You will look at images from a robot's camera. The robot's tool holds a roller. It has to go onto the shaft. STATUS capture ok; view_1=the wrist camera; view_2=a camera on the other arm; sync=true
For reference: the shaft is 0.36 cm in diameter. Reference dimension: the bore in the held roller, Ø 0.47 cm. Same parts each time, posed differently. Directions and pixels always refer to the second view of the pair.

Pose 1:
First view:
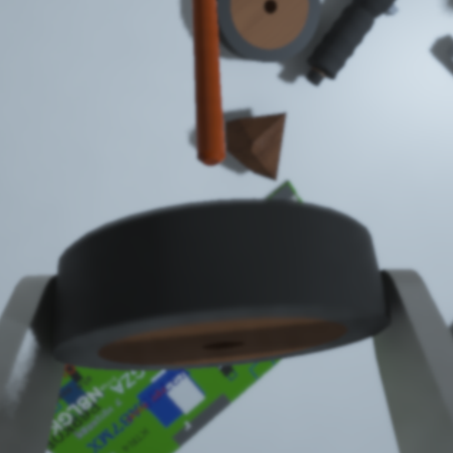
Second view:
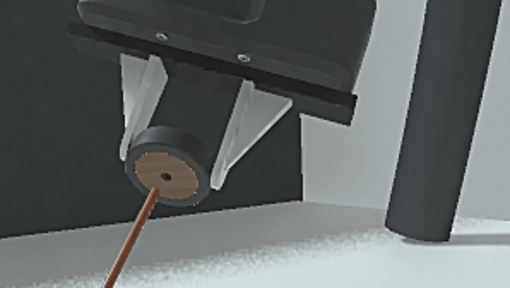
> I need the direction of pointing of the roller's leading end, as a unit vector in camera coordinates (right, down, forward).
[-0.32, 0.70, -0.64]

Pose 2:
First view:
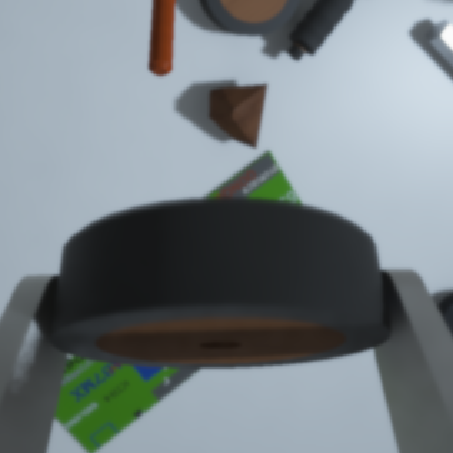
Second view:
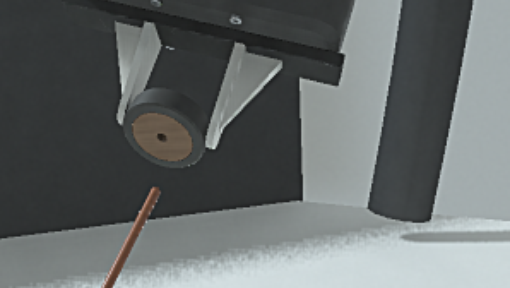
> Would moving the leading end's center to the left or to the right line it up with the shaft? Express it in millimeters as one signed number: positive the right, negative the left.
8
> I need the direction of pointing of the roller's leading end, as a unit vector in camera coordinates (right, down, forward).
[-0.36, 0.69, -0.62]

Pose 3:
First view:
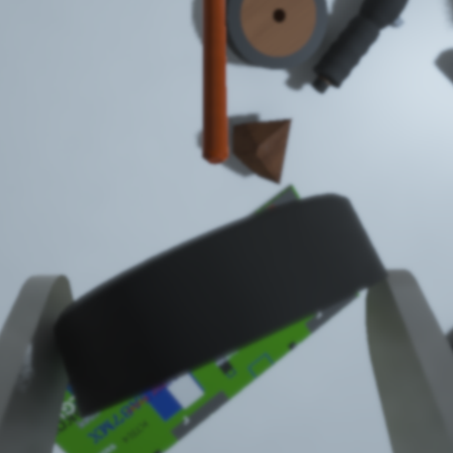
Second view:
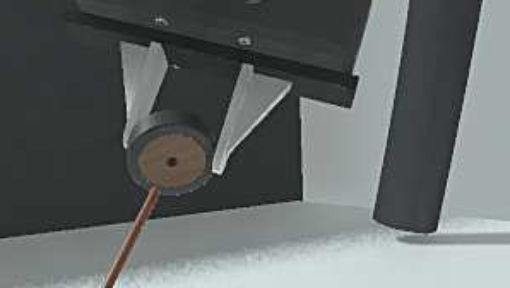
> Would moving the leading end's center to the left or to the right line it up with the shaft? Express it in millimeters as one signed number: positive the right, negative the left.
-1
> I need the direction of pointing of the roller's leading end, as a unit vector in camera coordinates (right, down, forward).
[0.03, 0.62, -0.78]
